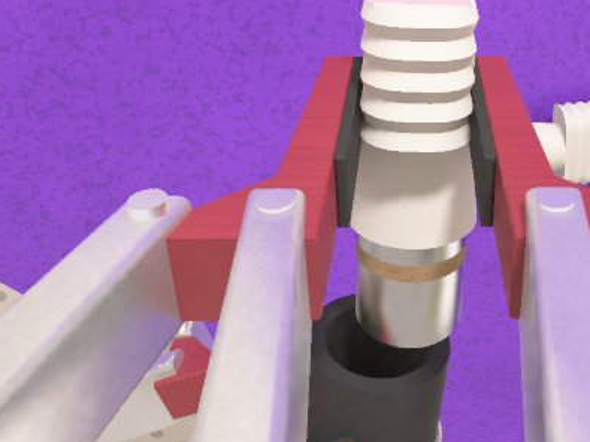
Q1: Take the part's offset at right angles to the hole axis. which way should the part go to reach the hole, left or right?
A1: left

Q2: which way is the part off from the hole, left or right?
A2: right

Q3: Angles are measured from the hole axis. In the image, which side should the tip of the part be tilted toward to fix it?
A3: Left

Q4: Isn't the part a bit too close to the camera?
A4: Yes

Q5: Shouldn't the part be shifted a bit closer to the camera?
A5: No

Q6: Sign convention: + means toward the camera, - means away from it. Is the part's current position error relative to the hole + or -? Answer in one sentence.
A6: The error is +.
